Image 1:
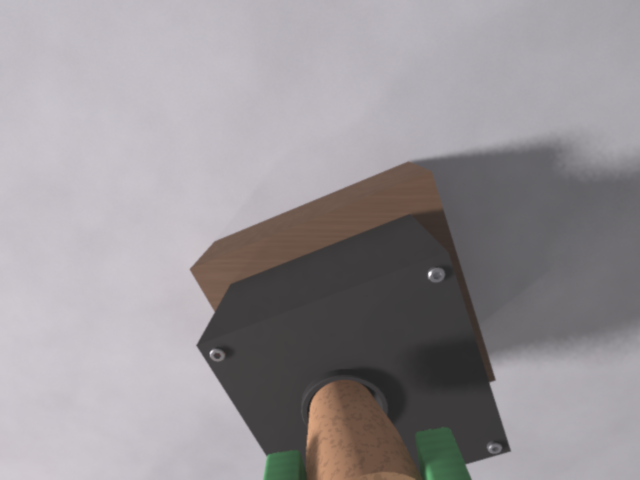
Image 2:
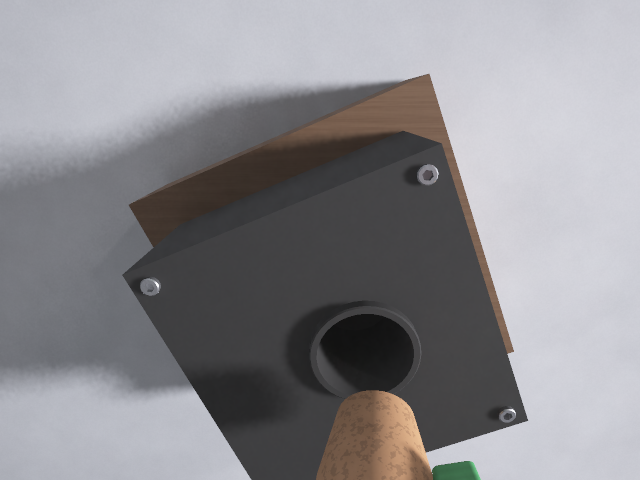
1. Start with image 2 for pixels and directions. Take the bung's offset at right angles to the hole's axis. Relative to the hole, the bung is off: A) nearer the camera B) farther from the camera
B
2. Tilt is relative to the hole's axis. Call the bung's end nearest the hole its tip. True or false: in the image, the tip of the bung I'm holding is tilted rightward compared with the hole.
True
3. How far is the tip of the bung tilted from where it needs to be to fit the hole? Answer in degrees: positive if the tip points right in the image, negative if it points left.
+8°
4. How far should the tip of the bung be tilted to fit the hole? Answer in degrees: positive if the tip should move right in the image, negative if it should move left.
-8°
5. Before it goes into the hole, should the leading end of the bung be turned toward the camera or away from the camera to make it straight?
away
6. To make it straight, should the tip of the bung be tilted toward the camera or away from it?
The tip should be tilted 4° away from the camera.
